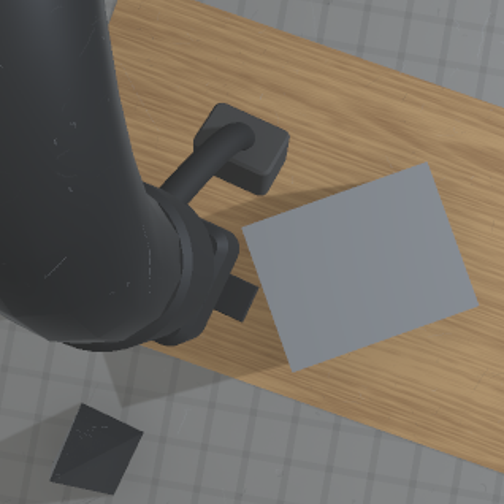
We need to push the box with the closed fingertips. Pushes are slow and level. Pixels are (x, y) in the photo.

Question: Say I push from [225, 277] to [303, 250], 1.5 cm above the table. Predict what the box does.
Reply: It slides, and turns clockwise by about 10° (seen from above).

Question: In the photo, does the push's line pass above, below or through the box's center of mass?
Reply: Above it
